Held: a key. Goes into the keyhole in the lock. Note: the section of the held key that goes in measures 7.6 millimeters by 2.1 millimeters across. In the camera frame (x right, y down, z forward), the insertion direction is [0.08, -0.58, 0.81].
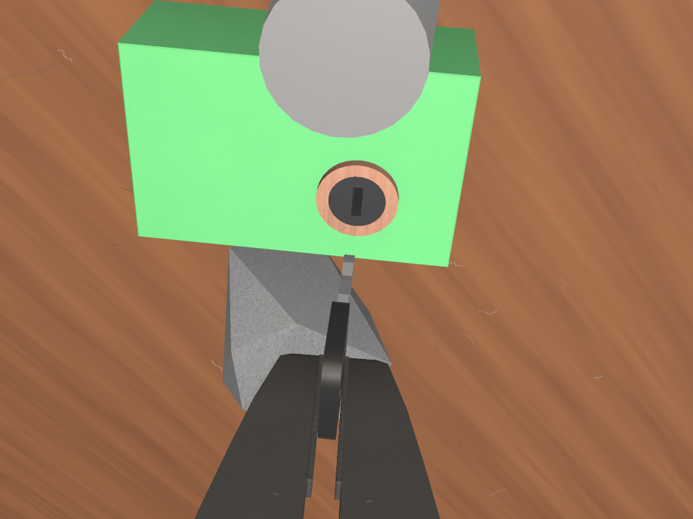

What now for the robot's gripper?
It's lined up and straight, so guide it straight in.

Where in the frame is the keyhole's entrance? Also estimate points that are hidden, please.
(356,201)

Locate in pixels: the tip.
(349,259)

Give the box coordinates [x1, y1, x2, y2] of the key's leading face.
[344, 254, 354, 264]

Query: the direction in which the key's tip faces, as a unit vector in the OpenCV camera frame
[0.08, -0.58, 0.81]

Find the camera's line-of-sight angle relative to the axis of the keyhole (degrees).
32°

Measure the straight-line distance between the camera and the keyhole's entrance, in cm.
18.8 cm

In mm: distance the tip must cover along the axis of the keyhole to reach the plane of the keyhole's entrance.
23.3 mm

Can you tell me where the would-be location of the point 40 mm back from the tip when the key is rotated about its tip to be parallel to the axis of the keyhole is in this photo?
(331,394)

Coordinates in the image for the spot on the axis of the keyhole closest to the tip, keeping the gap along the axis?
(349,259)

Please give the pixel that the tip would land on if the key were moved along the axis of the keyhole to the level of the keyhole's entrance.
(357,201)
